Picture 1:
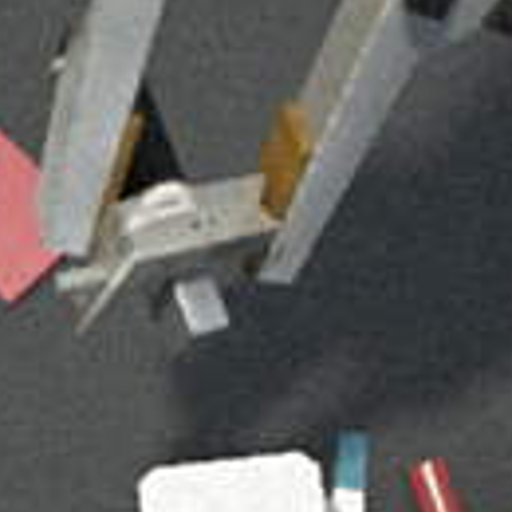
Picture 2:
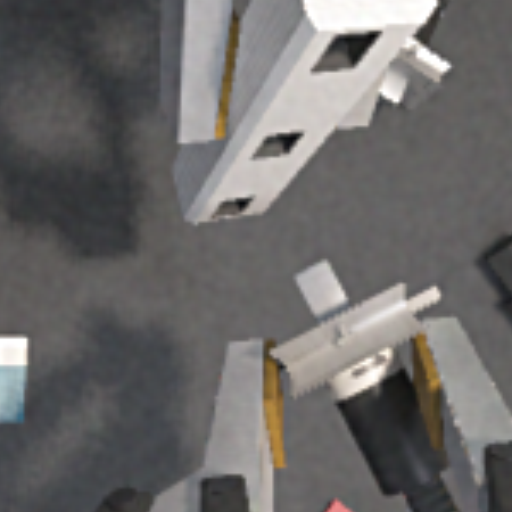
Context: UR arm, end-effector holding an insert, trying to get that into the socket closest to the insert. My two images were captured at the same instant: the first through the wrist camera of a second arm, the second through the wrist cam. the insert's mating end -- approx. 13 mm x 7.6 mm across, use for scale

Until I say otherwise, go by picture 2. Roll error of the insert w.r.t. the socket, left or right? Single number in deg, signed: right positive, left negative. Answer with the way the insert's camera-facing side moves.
-22
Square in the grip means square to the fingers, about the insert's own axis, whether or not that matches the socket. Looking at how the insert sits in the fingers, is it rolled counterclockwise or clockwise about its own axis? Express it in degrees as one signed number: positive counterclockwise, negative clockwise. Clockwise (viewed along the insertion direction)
0
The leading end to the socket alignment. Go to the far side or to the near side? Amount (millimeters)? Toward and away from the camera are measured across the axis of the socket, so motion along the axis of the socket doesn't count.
0.1 mm to the far side
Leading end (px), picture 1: (199, 342)
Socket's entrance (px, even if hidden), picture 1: (217, 493)
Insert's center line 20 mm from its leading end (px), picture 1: (159, 241)
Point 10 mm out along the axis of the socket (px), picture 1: (211, 438)
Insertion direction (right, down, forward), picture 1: [0.12, 0.99, -0.06]
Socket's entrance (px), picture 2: (277, 145)
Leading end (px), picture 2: (310, 269)
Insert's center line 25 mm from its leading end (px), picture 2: (365, 376)
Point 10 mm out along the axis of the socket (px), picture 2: (289, 190)
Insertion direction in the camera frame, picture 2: [-0.25, -0.96, 0.09]
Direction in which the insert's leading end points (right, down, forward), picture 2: [-0.46, -0.89, -0.01]
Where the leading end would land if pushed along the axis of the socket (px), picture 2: (278, 145)
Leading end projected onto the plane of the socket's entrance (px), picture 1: (216, 493)
